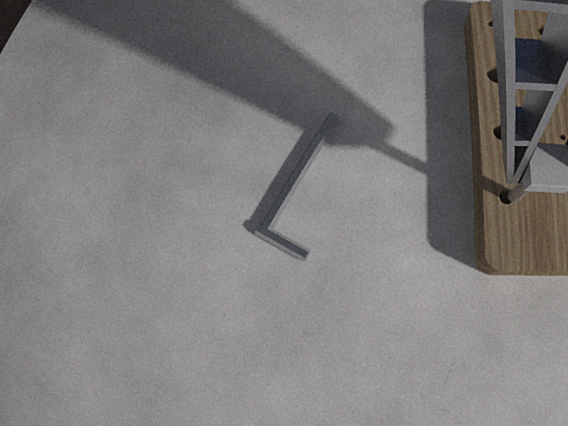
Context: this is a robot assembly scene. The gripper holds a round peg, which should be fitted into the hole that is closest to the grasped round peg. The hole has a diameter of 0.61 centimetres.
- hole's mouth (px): [506, 196]
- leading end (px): [513, 195]
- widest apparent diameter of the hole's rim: 14 px
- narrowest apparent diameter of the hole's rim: 12 px
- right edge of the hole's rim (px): [512, 197]
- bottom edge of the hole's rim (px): [506, 203]
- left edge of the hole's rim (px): [499, 196]
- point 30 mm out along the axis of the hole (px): [529, 175]
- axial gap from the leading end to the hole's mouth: 2 mm
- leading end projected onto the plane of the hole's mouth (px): [512, 197]
